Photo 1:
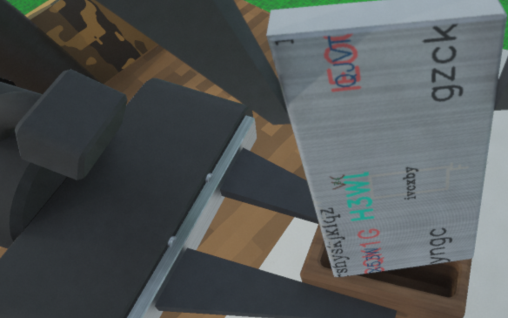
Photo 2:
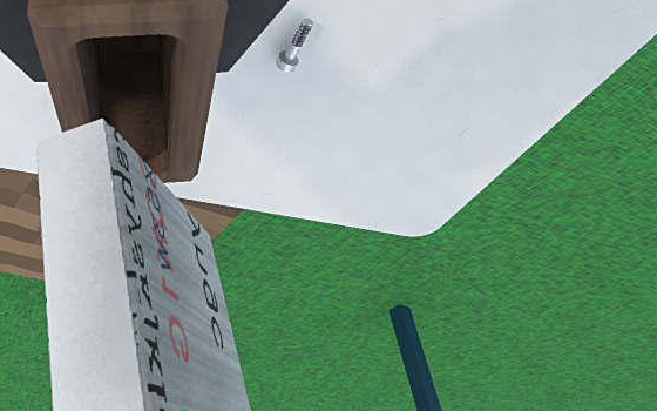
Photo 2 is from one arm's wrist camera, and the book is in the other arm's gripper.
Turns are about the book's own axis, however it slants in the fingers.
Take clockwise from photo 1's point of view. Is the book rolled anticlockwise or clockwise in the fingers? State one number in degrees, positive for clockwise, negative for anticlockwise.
-4
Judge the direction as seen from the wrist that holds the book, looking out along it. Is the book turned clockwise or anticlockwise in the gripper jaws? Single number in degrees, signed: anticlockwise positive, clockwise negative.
4
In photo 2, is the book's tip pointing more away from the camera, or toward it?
away
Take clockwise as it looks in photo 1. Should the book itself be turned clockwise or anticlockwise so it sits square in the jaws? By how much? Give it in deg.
4 deg clockwise
